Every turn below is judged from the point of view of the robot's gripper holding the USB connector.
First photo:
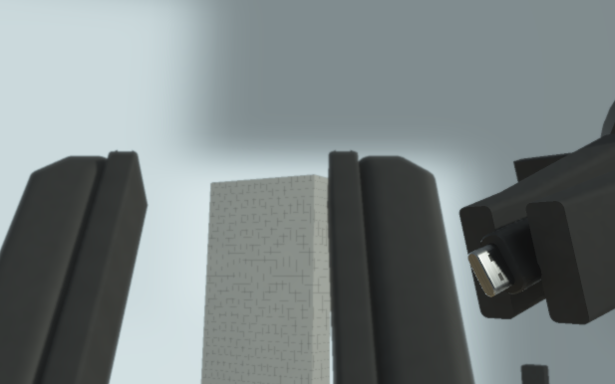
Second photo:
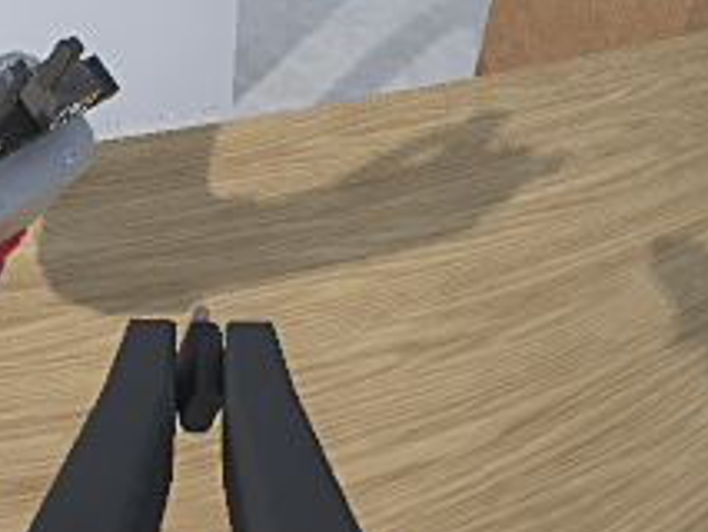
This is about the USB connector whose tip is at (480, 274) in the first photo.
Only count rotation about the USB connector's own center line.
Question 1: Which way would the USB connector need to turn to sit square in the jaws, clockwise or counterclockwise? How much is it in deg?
19 degrees counterclockwise
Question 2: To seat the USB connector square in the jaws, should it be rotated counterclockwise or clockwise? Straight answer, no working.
counterclockwise
